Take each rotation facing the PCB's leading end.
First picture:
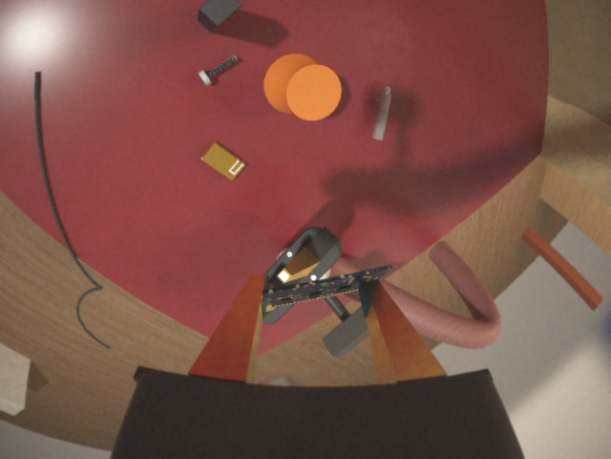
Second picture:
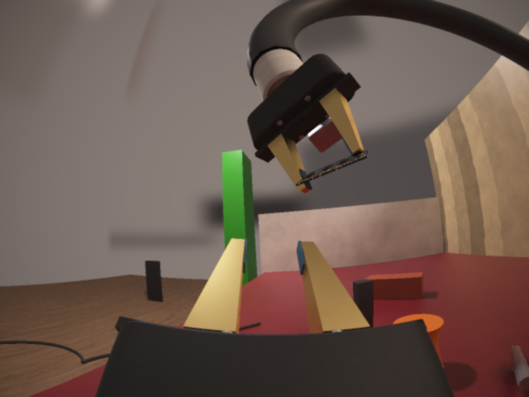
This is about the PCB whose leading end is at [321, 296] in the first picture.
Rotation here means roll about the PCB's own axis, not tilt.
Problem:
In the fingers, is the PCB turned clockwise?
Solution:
Yes
